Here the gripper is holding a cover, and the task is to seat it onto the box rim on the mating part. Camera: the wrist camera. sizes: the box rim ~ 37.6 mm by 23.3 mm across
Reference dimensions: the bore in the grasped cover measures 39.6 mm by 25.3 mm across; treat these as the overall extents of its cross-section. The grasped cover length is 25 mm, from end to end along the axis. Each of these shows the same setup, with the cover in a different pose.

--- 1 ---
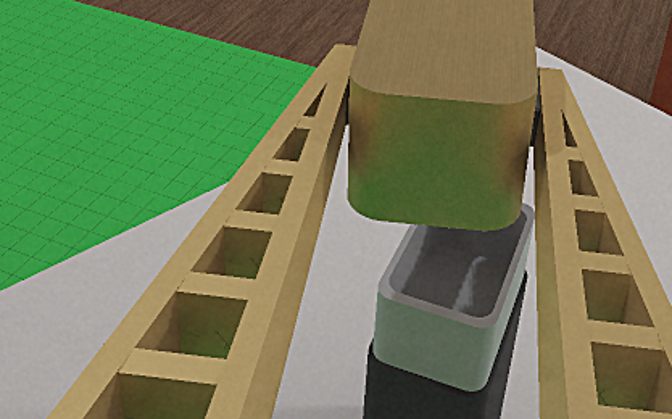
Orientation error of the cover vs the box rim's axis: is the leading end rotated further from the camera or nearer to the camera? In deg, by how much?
1° nearer

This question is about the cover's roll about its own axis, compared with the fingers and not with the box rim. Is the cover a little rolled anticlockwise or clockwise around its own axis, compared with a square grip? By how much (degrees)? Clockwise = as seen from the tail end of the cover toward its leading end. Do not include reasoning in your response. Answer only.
0°

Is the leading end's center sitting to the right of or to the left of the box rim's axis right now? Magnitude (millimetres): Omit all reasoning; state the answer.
6.6 mm left

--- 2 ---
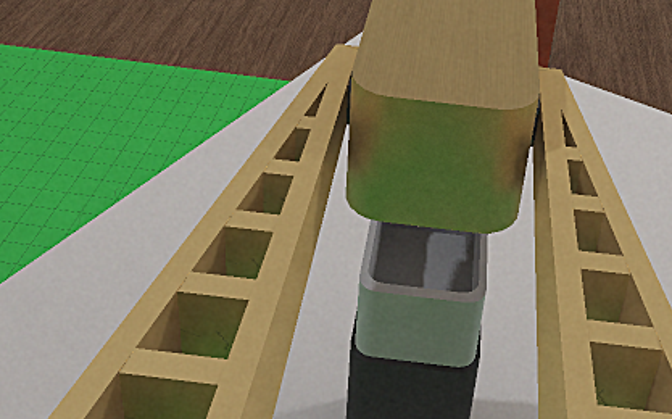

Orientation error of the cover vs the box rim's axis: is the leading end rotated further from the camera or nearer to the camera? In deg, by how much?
0°

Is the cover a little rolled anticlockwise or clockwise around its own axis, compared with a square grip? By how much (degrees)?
0°

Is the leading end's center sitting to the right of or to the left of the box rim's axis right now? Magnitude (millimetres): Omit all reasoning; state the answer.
0.0 mm

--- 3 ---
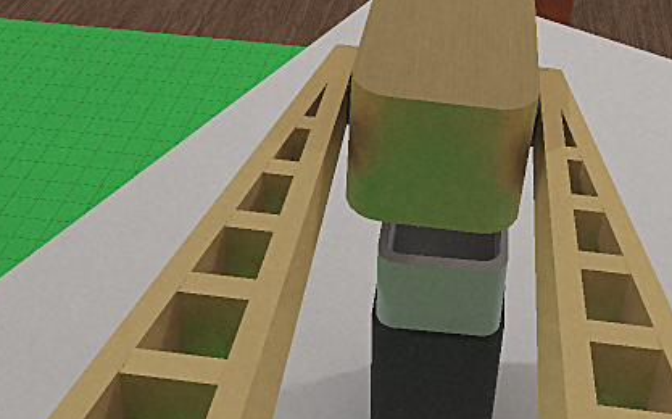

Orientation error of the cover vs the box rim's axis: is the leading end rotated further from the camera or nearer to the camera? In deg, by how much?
3° nearer

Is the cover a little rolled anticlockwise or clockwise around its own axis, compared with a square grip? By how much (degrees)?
0°

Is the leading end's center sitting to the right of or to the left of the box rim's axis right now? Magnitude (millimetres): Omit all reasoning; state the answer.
2.5 mm left

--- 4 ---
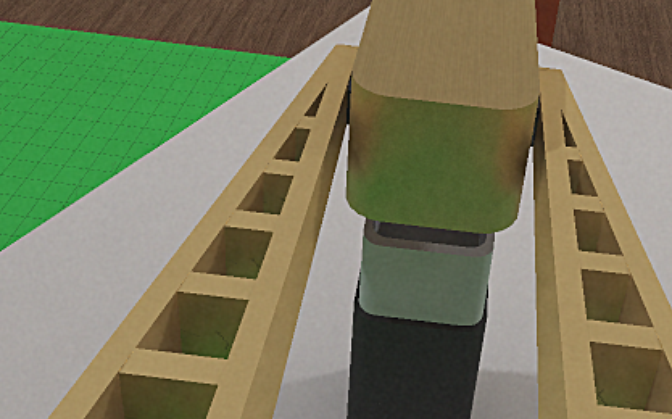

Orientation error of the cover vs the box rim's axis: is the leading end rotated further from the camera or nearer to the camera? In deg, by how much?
0°

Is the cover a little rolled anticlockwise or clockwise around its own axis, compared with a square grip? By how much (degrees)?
0°

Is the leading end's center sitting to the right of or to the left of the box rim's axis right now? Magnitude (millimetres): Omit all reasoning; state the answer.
0.1 mm left

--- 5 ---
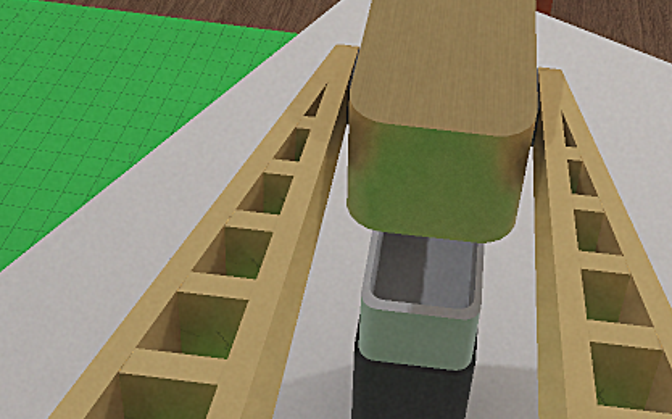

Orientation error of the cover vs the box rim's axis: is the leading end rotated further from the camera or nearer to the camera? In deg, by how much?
0°

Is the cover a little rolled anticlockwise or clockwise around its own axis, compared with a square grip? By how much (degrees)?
0°

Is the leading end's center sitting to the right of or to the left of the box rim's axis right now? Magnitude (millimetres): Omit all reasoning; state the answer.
0.0 mm
